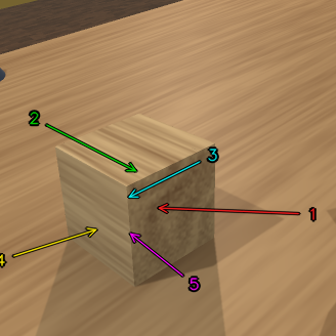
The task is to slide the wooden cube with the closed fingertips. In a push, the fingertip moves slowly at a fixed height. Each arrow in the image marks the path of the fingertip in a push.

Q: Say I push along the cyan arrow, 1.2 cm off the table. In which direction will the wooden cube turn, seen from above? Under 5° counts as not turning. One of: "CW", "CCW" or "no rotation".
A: CCW
